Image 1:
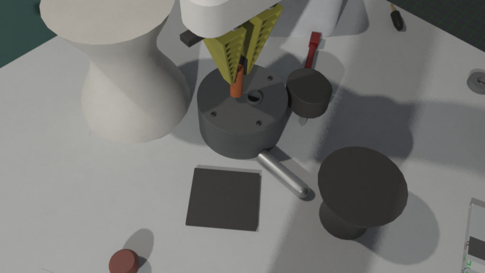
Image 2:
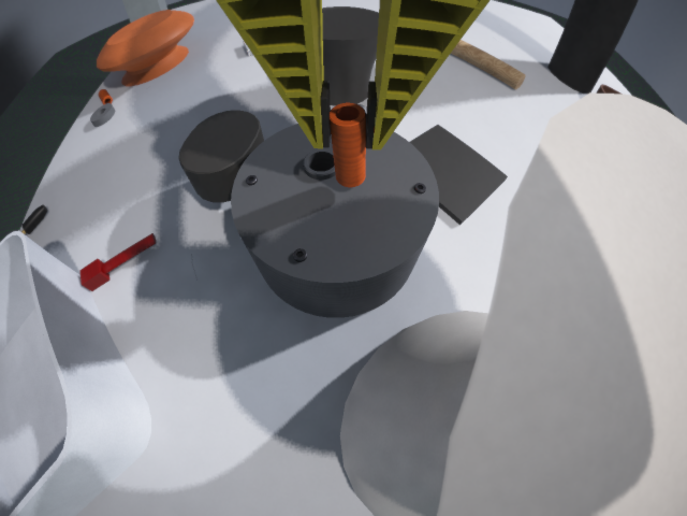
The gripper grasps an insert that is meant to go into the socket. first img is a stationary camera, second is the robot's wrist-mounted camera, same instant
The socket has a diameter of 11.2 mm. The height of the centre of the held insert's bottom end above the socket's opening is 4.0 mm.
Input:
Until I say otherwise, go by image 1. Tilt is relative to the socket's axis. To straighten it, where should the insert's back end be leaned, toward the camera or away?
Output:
It should be leaned toward the camera.

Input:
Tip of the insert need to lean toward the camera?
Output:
No
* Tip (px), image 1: (236, 93)
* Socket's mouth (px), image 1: (254, 96)
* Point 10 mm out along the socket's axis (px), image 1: (254, 89)
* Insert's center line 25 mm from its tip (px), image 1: (237, 72)
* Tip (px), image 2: (350, 175)
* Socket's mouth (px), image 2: (321, 161)
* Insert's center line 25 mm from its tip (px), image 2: (348, 125)
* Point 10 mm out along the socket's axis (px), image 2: (320, 143)
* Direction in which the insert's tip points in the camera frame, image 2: [0.05, 0.40, 0.92]
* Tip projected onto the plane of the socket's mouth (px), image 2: (350, 182)
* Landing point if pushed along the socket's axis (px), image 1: (236, 96)
